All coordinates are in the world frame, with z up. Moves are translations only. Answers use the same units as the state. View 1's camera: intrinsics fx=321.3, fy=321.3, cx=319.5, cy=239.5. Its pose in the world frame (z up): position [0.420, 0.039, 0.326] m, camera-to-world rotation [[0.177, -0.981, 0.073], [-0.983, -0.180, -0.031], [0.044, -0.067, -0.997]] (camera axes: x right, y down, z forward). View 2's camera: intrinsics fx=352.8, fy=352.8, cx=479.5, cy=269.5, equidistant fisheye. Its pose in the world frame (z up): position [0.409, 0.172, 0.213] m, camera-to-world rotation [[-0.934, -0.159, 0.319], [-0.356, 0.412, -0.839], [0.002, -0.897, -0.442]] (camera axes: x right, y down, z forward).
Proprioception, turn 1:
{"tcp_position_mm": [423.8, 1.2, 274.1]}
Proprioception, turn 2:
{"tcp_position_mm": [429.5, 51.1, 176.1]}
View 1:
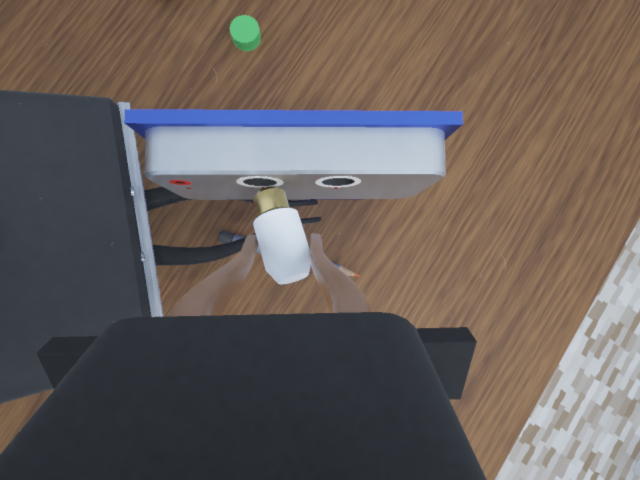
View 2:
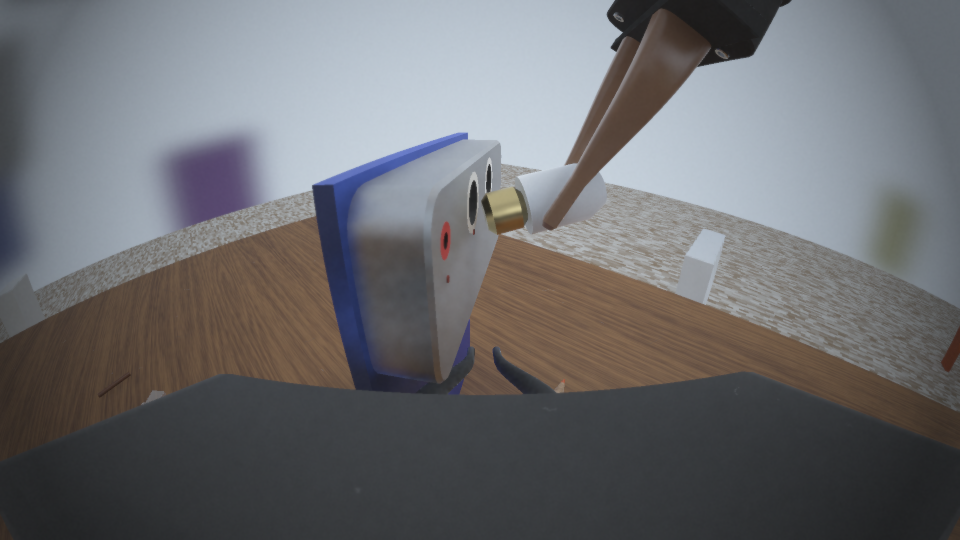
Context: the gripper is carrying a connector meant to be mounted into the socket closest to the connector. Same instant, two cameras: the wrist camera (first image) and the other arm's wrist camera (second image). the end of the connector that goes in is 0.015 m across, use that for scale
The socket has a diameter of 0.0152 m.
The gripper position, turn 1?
[423.8, 1.2, 274.1]
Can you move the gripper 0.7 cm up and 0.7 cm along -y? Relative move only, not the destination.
[0.0, -7.0, 7.0]
